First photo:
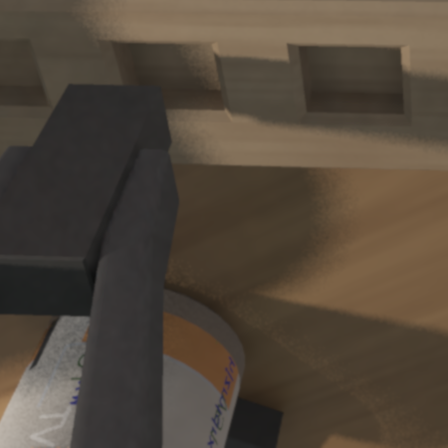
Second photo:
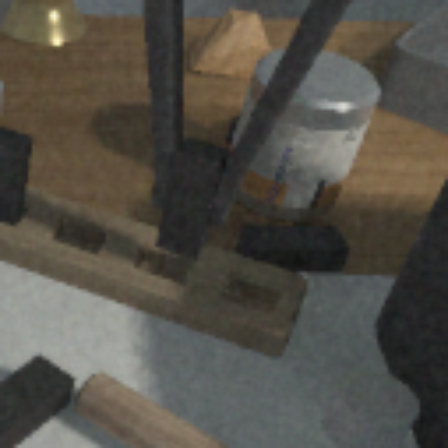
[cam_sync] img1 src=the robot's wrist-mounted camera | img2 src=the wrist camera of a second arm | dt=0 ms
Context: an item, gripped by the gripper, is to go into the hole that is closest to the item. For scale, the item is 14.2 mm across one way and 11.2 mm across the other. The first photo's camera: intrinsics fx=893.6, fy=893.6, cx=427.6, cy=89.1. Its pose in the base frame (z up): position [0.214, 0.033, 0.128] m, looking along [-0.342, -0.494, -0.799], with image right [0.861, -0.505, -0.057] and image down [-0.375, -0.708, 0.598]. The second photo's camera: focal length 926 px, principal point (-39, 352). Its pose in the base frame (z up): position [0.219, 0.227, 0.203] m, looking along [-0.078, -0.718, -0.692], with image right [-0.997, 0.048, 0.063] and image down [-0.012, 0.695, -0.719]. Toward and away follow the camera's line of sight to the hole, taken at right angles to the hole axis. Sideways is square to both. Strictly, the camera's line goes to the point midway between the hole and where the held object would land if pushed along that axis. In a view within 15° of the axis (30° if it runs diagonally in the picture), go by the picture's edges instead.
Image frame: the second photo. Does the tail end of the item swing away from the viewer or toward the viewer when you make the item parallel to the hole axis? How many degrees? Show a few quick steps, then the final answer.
If it were straight, the item would be seen about 55° from end-on
It's seen about 55° from end-on
Its tail end leans 55 - 55 = 0°
Answer: 0°

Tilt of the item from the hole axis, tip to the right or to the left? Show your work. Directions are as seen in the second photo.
Tip at (180, 245)
30 mm back along its center line: (199, 166)
If it were straight, that would be at (202, 167)
The difference has a component of 3.6 px to the left
At about 3.29 px/mm, that's 3.6 / 3.29 = 1.1 mm
Its tail end leans asin(1.1 / 30) = 2° that way, so its tip points to the right
Answer: Right

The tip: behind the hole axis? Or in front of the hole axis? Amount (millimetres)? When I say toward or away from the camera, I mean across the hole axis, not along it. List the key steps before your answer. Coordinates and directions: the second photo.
The second photo: tip at (180, 245), hole at (164, 262)
The first photo: tip at (122, 112), hole at (167, 82)
Let g be the gap along the axis, d the offset away from the second photo's camera, and s the offset to the right in the second photo
s ≈ 3.8 mm
In the second photo it looks 6.8 mm out along the axis: 0.81 g + 0.59 d = 6.8
In the first photo it looks -4.1 mm across the axis (right is positive): 0.63 d - 0.78 s = -4.1
Solving: g = 9.7 mm, d = -1.8 mm
Answer: 1.8 mm in front

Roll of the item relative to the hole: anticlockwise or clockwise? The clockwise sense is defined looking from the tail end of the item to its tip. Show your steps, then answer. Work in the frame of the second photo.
Across its tip, its midline runs from (160, 238) to (201, 251)
Matched to the hole, that would run from (160, 239) to (201, 251)
So it's rolled about 2° clockwise
Answer: Clockwise

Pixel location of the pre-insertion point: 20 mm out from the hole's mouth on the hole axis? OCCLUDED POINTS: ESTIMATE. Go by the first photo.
(127, 162)

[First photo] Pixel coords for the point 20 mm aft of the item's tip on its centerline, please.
(79, 200)

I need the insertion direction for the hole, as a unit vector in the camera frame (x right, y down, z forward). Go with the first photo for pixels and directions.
[0.06, -0.60, 0.80]

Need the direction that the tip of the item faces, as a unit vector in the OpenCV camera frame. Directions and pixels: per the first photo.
[0.02, -0.60, 0.80]

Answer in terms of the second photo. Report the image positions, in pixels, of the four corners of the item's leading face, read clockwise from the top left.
(166, 230), (206, 243), (196, 260), (155, 247)

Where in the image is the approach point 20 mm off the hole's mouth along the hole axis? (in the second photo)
(177, 214)

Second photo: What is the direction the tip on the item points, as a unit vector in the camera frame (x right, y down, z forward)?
[-0.03, 0.73, 0.68]

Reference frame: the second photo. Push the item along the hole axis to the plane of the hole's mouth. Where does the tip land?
(174, 268)

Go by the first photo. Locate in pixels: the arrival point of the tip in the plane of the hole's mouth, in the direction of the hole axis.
(141, 75)
